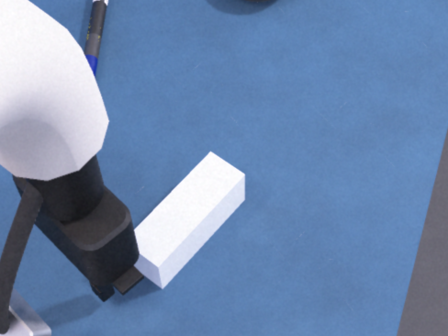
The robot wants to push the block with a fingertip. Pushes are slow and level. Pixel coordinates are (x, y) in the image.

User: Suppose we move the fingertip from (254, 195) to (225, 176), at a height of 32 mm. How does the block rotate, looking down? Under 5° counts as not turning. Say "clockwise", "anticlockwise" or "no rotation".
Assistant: anticlockwise
